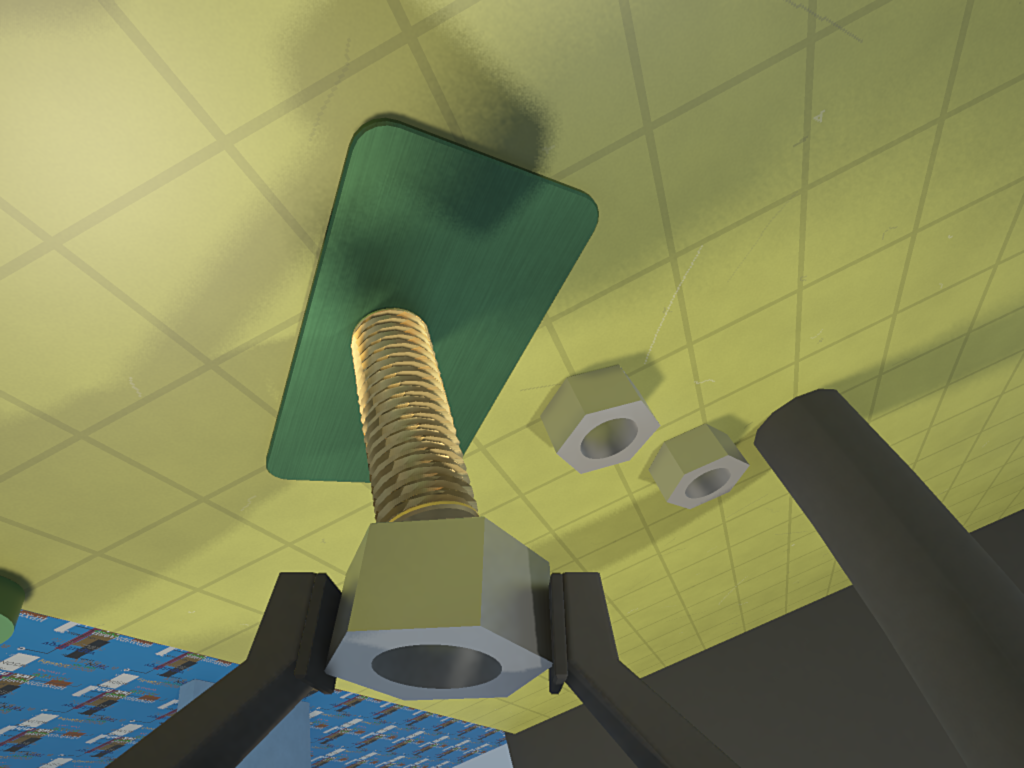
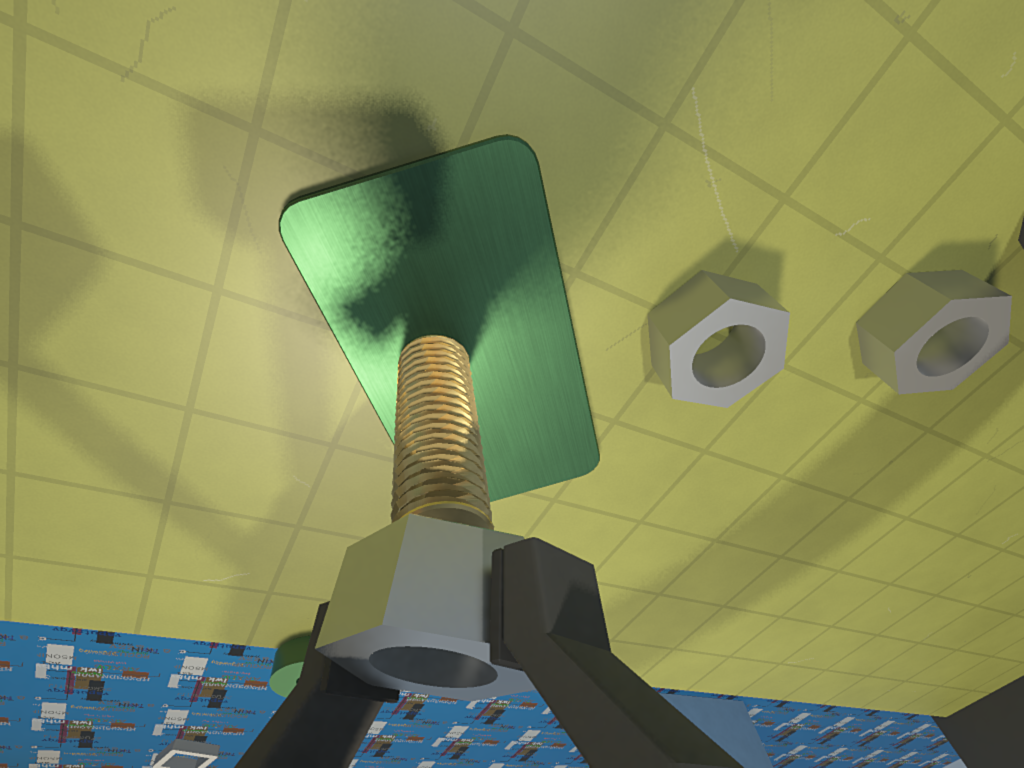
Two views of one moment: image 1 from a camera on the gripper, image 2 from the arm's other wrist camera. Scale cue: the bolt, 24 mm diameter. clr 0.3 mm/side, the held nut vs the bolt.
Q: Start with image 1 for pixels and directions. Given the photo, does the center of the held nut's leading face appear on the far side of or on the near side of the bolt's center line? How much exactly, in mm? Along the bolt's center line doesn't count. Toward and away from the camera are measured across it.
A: 0.1 mm to the far side
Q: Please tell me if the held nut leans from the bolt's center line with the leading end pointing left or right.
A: Right
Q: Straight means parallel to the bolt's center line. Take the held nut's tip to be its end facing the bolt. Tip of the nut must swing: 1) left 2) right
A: 1
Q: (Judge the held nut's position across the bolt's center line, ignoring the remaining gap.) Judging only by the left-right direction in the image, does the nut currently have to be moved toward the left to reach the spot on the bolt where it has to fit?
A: Yes
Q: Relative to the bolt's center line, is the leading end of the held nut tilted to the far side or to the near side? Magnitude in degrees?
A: 1° to the far side
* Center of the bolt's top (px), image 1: [431, 536]
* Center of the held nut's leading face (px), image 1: [446, 566]
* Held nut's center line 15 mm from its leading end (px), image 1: [439, 638]
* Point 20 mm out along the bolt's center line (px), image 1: [449, 624]
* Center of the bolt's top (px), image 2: [443, 539]
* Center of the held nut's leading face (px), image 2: [451, 565]
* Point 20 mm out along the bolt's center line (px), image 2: [447, 622]
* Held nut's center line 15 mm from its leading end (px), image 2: [438, 638]
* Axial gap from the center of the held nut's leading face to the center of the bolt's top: 7.8 mm
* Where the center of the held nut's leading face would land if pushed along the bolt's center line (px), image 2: [449, 536]
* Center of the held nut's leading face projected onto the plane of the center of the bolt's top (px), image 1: [439, 534]
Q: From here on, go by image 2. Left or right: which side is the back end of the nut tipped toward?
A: Left
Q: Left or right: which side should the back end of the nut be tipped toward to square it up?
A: Right
